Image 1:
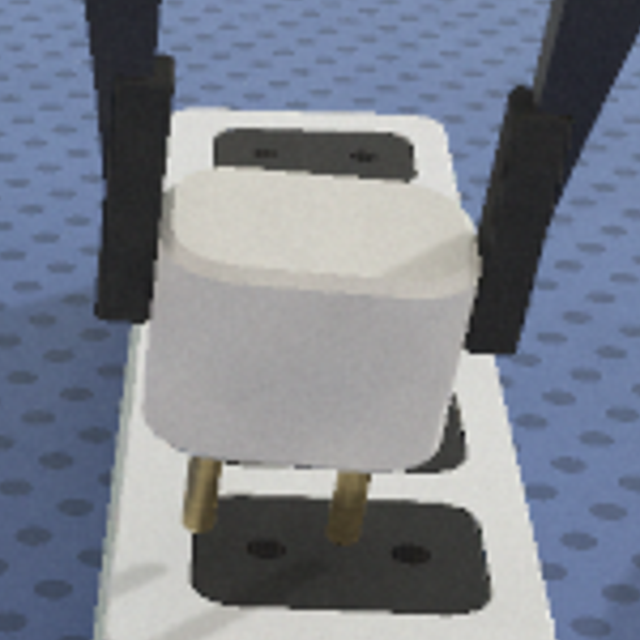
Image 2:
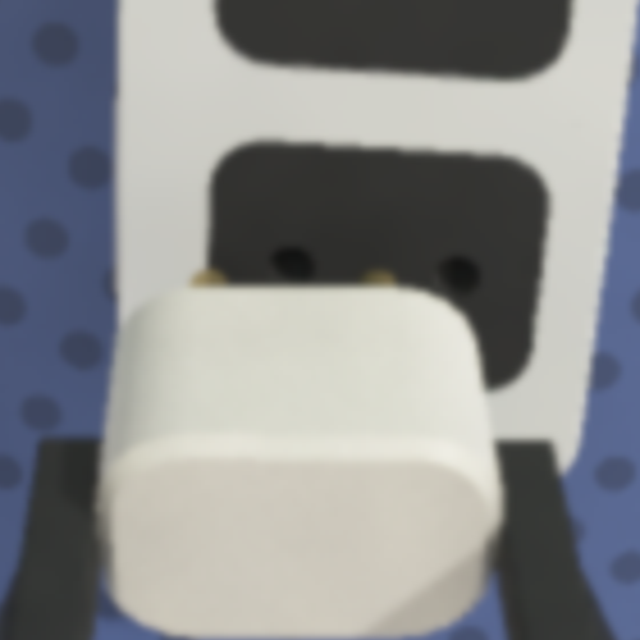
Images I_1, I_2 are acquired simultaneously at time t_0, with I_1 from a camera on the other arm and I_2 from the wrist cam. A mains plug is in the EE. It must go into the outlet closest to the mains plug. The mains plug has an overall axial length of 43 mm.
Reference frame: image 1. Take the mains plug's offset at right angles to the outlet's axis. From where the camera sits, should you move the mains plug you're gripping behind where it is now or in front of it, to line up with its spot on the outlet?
Behind
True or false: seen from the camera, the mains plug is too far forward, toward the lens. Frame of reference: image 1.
True
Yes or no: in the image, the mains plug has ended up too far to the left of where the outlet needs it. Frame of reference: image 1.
Yes
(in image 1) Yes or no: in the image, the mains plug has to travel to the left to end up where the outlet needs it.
No
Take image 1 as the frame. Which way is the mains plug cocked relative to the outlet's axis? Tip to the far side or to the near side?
far side
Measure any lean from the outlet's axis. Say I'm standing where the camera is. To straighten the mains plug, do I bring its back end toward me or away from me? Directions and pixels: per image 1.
Away
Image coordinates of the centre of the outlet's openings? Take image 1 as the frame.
(338, 551)
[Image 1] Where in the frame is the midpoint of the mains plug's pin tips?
(269, 532)
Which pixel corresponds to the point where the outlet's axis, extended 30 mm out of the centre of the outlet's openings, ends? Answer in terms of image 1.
(360, 332)
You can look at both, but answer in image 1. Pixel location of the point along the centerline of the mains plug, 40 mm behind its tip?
(316, 249)
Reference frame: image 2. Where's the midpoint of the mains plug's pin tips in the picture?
(292, 283)
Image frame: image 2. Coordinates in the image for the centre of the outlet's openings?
(374, 272)
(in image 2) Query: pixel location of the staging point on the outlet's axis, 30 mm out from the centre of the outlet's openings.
(373, 407)
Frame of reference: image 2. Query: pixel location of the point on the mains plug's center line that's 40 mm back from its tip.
(298, 527)
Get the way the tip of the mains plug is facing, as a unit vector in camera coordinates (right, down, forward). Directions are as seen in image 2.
[-0.07, -0.52, 0.85]
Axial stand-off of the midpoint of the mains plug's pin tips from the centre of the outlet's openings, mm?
2.8 mm
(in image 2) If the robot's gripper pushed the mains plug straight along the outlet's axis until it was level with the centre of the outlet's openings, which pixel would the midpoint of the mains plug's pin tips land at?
(293, 273)
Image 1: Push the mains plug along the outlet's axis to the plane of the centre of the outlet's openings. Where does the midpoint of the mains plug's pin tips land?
(267, 551)
